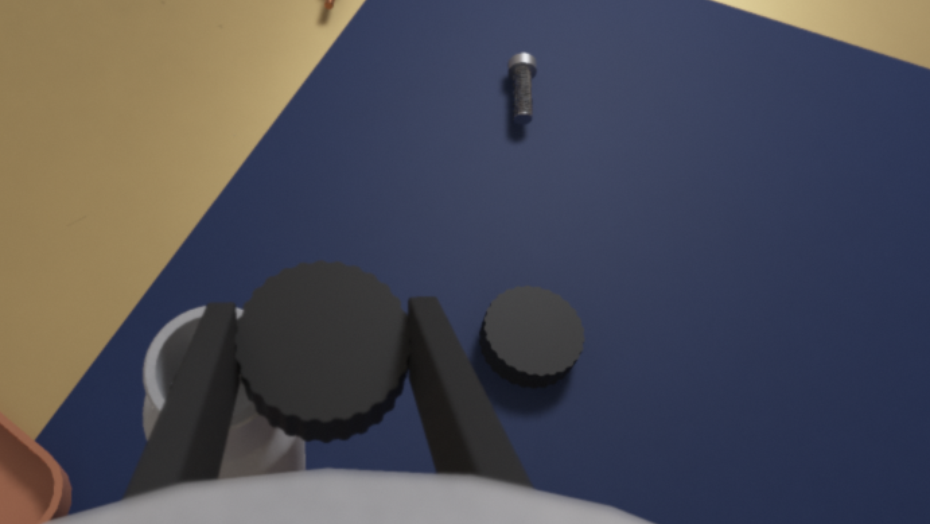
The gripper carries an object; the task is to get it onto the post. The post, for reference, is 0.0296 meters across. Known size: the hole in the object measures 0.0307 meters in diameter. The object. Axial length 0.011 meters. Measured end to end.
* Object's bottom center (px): [323, 360]
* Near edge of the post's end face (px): [217, 429]
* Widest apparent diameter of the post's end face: 135 px
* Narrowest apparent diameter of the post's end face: 121 px
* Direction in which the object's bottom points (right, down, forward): [0.02, 0.56, 0.83]
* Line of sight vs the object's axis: 25°
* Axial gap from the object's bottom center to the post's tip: 5.8 mm
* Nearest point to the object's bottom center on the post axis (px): [209, 354]
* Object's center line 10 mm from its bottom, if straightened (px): [323, 339]
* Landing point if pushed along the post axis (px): [323, 372]
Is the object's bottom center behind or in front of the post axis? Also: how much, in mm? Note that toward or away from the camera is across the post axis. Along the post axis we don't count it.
4.9 mm in front
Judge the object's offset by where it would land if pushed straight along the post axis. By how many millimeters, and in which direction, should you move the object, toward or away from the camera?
4.9 mm away from the camera
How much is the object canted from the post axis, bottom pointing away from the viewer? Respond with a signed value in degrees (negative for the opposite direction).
-1
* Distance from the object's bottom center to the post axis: 23.7 mm
